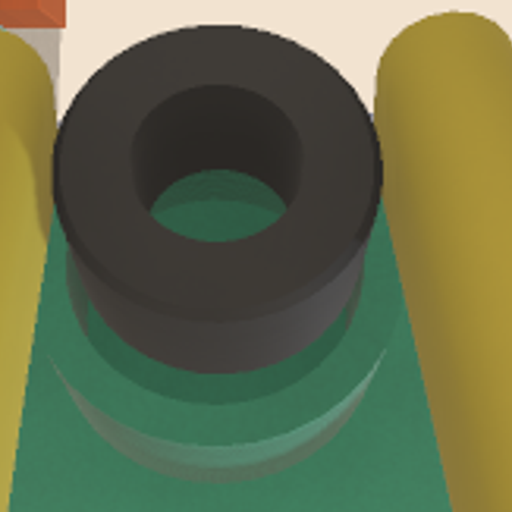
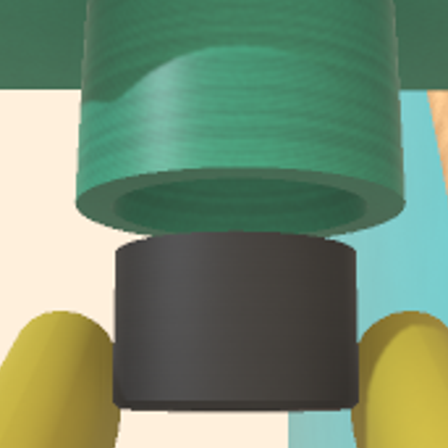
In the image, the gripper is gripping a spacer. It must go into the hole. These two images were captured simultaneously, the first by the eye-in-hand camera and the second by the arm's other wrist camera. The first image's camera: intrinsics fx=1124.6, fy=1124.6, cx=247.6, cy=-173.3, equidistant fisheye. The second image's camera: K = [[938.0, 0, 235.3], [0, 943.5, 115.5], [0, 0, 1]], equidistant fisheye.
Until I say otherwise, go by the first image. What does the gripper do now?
It's lined up and straight, so push it straight in.
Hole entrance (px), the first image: [214, 261]
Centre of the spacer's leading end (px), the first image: [219, 237]
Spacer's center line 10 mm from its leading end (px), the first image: [217, 198]
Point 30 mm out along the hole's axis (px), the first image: [209, 135]
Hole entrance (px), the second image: [240, 211]
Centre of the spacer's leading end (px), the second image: [235, 255]
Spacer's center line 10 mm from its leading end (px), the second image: [235, 339]
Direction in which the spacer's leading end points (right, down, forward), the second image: [0.00, -0.95, 0.32]
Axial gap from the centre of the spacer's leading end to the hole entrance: 5 mm
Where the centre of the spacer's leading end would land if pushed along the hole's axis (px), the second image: [235, 212]
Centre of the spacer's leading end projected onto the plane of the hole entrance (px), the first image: [219, 254]
